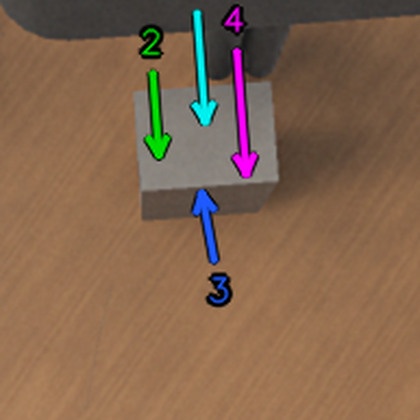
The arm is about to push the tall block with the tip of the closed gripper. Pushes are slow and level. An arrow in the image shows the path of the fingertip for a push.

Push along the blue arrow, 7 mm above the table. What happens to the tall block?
It slides along with almost no turn.
